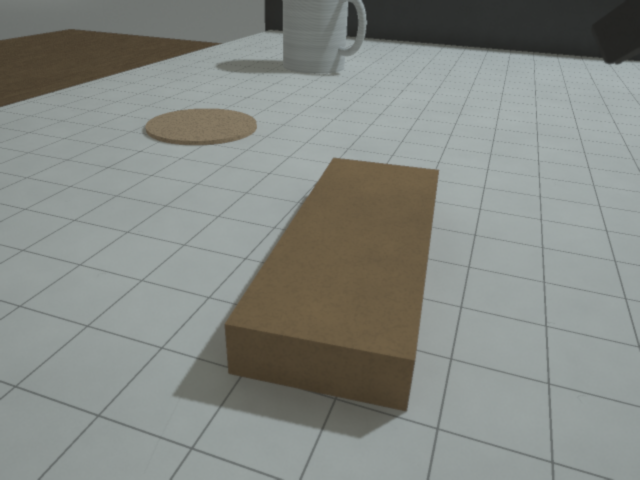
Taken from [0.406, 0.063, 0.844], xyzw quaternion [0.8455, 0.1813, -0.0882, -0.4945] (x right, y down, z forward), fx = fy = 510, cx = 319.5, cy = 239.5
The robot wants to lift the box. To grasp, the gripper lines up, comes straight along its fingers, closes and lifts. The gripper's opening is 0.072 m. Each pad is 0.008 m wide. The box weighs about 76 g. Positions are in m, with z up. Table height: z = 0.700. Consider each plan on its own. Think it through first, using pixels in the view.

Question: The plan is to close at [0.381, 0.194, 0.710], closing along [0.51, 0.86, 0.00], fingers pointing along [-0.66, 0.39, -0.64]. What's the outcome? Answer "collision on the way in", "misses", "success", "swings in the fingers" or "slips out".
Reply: Open fingertips: [307, 434] and [459, 347]
Their height above the table: 0.010 m
Way in: clear.
The fingers overlap it by 0.009 m from their tips.
They meet a corner or a slope.
That's too steep for friction to hold.
Answer: slips out

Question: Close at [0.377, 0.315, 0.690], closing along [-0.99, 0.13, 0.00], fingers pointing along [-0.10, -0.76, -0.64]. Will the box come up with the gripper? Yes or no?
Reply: Open fingertips: [383, 248] and [505, 286]
Their height above the table: -0.010 m
Way in: a finger hits the box at [417, 169].
Answer: No
